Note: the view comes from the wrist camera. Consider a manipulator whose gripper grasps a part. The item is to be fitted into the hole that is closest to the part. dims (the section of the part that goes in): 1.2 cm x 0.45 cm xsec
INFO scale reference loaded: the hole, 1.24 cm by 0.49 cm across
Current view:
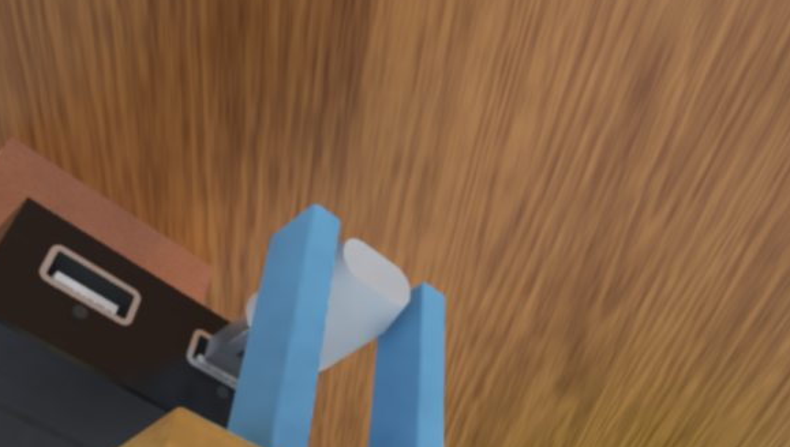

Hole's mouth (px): [228, 365]
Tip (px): [238, 367]
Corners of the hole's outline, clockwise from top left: [199, 334], [263, 372], [257, 396], [191, 358]
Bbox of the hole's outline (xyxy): [191, 334, 263, 396]
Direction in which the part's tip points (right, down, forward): [-0.73, 0.49, 0.47]
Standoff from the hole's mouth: 1 mm
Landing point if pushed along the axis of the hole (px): [232, 370]
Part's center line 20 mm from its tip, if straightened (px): [324, 308]
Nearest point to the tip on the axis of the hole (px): [234, 362]

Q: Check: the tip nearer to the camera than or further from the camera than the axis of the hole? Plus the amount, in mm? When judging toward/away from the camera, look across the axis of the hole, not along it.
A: 0 mm

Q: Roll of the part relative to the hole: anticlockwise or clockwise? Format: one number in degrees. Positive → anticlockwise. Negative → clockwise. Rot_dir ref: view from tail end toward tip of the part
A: 1

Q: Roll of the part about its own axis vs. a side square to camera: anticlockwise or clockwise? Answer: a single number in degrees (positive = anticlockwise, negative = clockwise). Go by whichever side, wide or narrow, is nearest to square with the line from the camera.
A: 34

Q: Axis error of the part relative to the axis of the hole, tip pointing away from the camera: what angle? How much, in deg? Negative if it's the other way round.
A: 0

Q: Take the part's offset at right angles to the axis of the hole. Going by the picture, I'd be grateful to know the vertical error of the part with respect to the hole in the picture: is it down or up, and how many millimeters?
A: Down, 1 mm

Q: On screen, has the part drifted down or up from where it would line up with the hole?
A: Down
